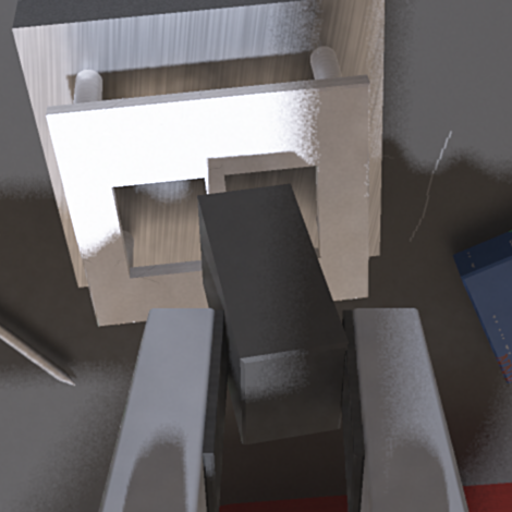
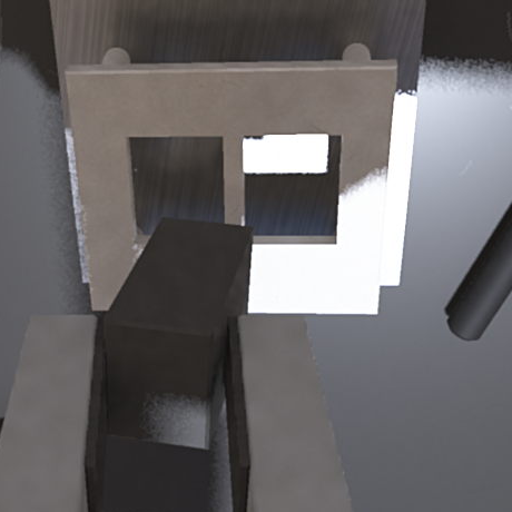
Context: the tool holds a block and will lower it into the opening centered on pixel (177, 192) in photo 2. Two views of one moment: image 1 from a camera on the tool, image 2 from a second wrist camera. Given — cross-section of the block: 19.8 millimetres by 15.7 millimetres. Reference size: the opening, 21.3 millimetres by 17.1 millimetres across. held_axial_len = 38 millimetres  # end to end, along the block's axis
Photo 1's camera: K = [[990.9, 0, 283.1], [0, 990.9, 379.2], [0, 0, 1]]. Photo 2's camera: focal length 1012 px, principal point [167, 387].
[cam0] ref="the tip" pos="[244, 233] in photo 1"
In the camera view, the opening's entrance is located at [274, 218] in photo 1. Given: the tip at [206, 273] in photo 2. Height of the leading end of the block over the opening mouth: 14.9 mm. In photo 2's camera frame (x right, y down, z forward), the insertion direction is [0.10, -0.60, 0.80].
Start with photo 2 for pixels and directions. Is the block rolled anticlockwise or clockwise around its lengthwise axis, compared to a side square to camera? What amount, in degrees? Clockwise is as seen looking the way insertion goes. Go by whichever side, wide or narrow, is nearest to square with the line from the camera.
19° anticlockwise
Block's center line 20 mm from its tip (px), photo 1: [268, 314]
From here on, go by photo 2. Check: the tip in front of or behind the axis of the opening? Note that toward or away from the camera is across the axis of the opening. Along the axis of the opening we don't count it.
Behind
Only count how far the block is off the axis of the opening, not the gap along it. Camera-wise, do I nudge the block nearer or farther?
nearer
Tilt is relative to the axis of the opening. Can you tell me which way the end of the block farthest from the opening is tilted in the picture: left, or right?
Left
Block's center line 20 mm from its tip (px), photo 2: [182, 328]
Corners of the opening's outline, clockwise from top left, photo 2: [125, 137], [223, 136], [225, 244], [134, 244]
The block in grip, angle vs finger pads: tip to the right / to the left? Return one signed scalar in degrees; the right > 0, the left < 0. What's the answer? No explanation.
+13
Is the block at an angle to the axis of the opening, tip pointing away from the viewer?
Yes
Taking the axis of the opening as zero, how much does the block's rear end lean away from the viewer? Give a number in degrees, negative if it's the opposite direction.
-3
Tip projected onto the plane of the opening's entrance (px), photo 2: [212, 232]
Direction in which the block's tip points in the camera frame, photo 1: [-0.22, -0.74, 0.64]
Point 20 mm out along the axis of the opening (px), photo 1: [285, 285]
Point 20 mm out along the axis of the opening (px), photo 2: [165, 246]
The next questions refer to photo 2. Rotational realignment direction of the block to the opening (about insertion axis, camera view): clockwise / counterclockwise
counterclockwise
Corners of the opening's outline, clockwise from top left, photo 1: [224, 175], [317, 165], [320, 258], [234, 267]
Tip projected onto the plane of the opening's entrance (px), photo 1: [238, 185]
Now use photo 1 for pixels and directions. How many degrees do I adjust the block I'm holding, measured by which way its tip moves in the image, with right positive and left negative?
6°
